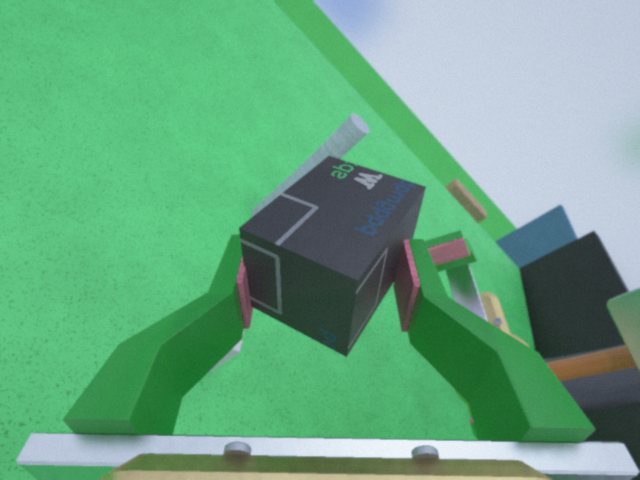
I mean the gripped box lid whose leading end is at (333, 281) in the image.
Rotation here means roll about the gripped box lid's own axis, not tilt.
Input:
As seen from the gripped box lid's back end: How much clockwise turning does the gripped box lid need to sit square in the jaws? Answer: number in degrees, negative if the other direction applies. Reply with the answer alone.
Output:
-30
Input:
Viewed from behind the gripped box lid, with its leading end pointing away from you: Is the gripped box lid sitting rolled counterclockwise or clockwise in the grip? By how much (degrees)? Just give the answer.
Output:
30 deg clockwise
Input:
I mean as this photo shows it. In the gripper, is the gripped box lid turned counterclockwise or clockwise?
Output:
Clockwise
